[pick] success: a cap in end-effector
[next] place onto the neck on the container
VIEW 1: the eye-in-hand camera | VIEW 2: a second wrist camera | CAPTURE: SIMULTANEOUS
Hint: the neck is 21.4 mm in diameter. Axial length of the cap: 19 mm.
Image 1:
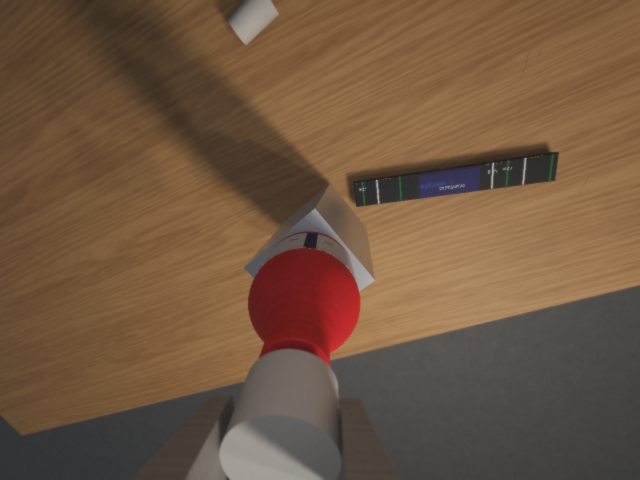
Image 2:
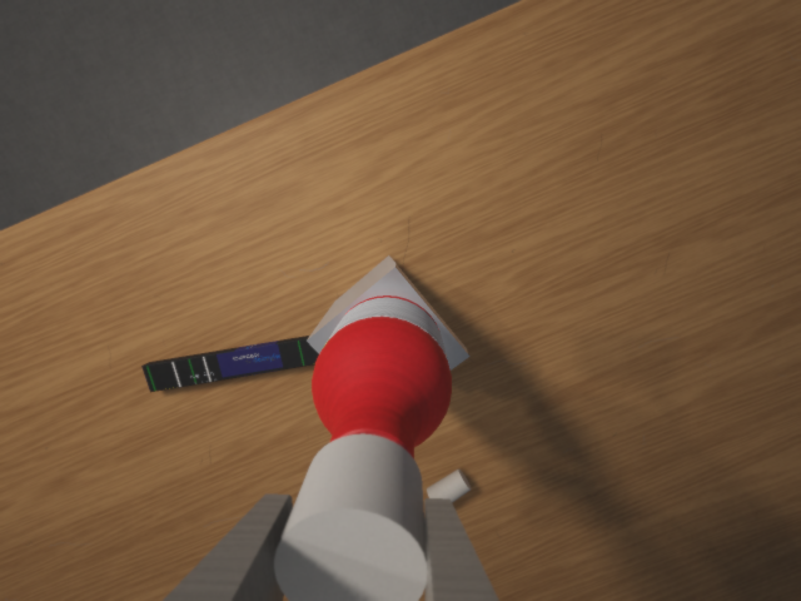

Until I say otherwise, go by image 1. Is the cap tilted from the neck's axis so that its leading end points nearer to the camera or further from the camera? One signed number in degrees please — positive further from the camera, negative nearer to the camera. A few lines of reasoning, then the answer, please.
Leading end at [292, 386]
10 mm back along its center line: [286, 420]
If it were straight, that would be at [286, 419]
The difference has a component of 0.7 px further from the camera
At about 3.26 px/mm, that's 0.7 / 3.26 = 0.2 mm
Its tail end leans asin(0.2 / 10) = 1° that way, so its leading end points nearer to the camera
So: -1

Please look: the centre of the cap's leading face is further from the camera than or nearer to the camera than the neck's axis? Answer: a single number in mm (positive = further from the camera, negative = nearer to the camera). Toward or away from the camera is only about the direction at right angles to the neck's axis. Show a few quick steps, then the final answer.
Image 1: leading end at [292, 386], neck at [293, 370]
Image 2: leading end at [364, 483], neck at [368, 469]
Let g be the gap along the axis, d the offset away from image 1's camera, and s the offset to the right in image 1
s ≈ 0.4 mm
In image 1 it looks 4.1 mm out along the axis: 0.66 g + 0.75 d = 4.1
In image 2 it looks 2.8 mm out along the axis: 0.66 g - 0.75 d = 2.8
Solving: g = 5.2 mm, d = 0.9 mm
So: 0.9
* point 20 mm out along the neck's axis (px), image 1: [282, 435]
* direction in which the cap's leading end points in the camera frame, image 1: [0.04, -0.30, 0.95]
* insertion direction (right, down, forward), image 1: [0.03, -0.28, 0.96]
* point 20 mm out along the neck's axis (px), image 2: [355, 551]
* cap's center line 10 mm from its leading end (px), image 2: [358, 522]
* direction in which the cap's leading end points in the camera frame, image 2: [0.03, -0.25, 0.97]
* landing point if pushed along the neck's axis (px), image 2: [367, 466]
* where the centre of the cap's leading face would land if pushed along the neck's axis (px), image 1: [294, 372]
